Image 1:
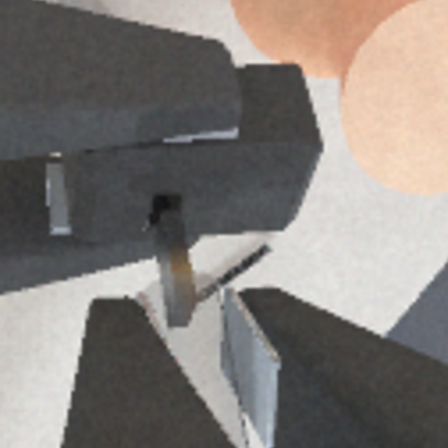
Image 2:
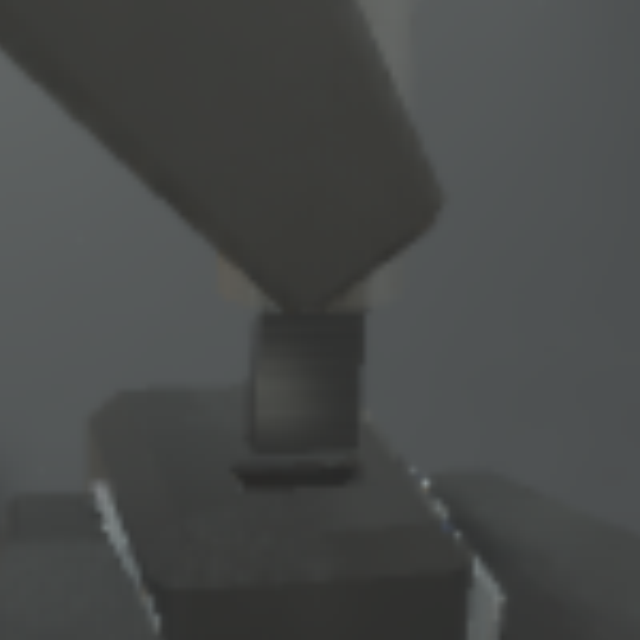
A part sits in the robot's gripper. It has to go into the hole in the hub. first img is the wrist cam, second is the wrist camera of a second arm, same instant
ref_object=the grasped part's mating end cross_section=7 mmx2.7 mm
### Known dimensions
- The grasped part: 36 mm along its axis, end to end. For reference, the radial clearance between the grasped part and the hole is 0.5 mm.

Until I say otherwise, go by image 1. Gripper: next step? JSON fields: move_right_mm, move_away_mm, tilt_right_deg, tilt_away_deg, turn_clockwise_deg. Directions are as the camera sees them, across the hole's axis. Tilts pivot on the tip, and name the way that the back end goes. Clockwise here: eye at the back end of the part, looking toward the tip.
{"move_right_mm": 0.0, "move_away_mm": 0.1, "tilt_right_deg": 0, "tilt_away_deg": 0, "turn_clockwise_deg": 0}
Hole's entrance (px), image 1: (165, 212)
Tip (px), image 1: (167, 224)
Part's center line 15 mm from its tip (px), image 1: (183, 320)
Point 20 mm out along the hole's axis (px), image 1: (186, 340)
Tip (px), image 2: (300, 446)
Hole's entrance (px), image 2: (300, 474)
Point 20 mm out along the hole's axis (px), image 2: (317, 190)
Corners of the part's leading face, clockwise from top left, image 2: (244, 441), (347, 436), (357, 450), (252, 456)
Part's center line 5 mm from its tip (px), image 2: (305, 376)
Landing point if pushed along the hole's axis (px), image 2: (298, 474)
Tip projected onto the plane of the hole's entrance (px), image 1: (165, 211)
